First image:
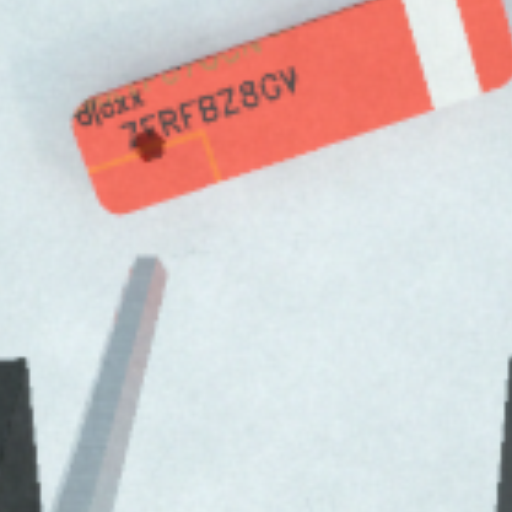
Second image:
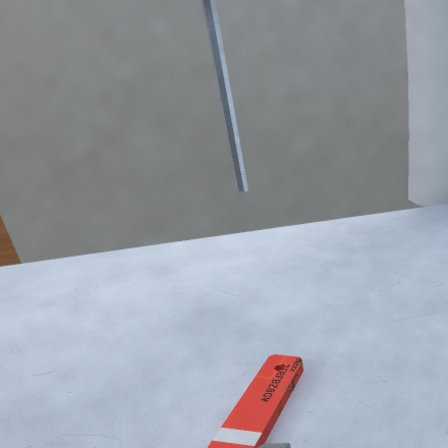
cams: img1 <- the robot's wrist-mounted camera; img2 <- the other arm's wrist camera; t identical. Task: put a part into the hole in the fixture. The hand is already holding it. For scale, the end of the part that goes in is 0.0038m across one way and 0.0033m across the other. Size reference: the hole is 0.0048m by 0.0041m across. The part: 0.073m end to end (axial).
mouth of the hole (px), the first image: [149, 145]
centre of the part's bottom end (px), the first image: [147, 273]
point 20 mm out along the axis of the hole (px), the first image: [138, 168]
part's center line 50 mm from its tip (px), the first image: [91, 475]
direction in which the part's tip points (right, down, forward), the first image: [0.02, -0.40, 0.92]
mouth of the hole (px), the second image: [279, 367]
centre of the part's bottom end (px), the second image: [242, 191]
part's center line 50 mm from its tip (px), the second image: [211, 20]
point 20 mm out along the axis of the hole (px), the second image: [273, 329]
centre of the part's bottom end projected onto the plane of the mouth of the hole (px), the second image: [270, 374]
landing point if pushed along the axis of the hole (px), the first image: [188, 146]

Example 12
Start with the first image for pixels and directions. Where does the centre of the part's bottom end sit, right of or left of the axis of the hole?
right

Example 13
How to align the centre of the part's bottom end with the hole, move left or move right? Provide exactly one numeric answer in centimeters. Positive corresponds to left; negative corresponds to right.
0.54

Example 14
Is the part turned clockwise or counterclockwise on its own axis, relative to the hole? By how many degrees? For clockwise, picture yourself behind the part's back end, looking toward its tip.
Can't tell exactly from this view: somewhere between 33 degrees clockwise and 2 degrees clockwise. I'd look again from closer, or from another side.

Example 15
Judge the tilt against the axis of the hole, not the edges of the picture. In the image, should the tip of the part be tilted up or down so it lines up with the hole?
down

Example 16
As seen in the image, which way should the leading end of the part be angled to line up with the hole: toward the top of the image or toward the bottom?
bottom

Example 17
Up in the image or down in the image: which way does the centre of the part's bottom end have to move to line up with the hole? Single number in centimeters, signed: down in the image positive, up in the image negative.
-0.01

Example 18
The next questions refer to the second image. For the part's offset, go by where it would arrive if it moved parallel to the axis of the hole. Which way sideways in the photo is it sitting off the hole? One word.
left

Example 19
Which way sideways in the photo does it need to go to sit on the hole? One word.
right
